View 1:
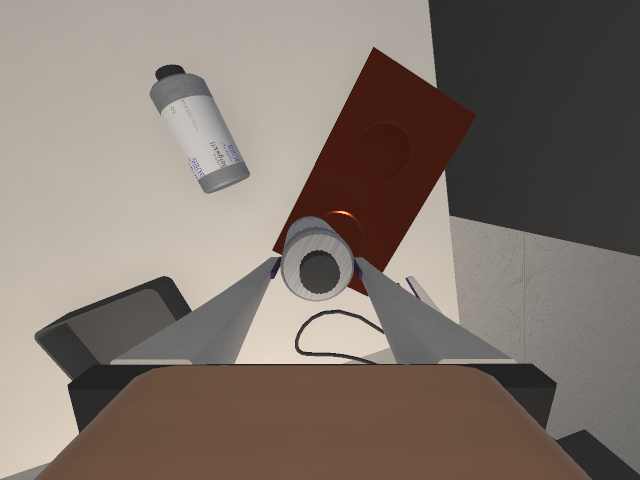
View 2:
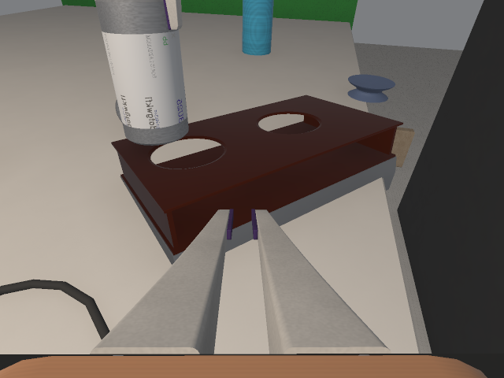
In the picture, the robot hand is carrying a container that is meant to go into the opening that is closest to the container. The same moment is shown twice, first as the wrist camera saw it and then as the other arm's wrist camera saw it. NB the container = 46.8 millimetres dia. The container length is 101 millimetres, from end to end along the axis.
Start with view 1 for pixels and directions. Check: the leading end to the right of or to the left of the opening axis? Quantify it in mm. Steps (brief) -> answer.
Leading end at (309, 239), opening at (336, 238)
Gap along the axis ≈ 8.6 mm
Pushed straight in, it lands at (309, 237)
Its miss has a component of 27.0 px left
Scale that way ≈ 0.96 px/mm
Offset = 27.0 / 0.96 = 28.1 mm
Answer: 28.1 mm left
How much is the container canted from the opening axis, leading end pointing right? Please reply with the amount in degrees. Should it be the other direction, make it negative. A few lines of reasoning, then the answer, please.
Leading end at (309, 239)
50 mm back along its center line: (313, 252)
If it were straight, that would be at (310, 252)
The difference has a component of 3.4 px right
At about 1.28 px/mm, that's 3.4 / 1.28 = 2.7 mm
Its back end leans asin(2.7 / 50) = 3° that way, so its leading end points left
Answer: -3
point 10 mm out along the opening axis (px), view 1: (338, 240)
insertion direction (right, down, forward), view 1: [-0.05, -0.20, 0.98]
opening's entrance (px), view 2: (187, 150)
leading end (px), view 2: (157, 133)
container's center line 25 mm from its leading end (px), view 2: (152, 100)
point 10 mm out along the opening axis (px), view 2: (185, 137)
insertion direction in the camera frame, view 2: [0.04, 0.85, 0.52]
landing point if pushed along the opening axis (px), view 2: (160, 143)
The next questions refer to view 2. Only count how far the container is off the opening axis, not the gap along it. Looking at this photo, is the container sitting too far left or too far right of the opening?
It's sitting too far left.
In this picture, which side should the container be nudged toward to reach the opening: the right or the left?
It should be nudged toward the right.
